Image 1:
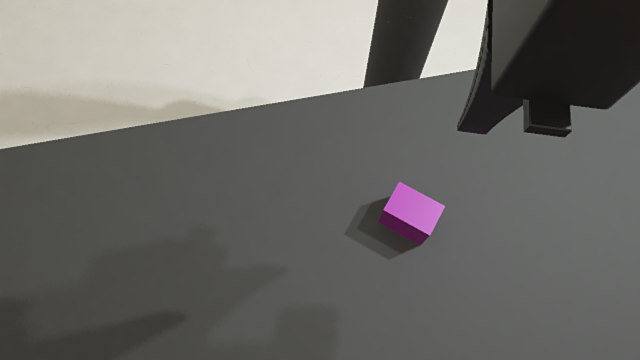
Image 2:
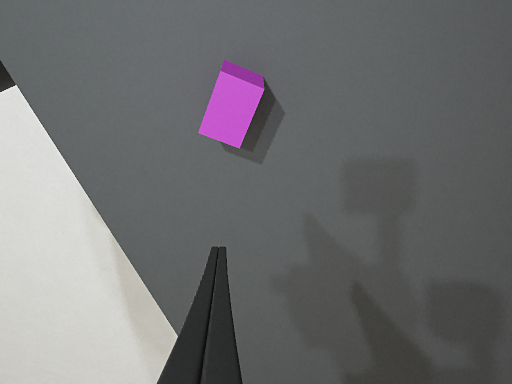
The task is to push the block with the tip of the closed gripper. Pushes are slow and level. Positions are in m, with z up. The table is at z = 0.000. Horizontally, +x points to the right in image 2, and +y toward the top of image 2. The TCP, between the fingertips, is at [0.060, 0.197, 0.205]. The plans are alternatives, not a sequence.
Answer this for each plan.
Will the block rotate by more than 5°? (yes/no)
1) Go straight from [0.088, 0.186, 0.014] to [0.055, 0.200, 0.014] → yes
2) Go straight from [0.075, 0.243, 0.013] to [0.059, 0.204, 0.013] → no
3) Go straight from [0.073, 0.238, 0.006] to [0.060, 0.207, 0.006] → no
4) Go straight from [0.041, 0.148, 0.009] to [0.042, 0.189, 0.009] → yes
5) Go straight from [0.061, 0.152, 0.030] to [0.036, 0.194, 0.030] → yes
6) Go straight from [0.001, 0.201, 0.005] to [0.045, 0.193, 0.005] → yes
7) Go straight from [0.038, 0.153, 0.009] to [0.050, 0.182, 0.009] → no
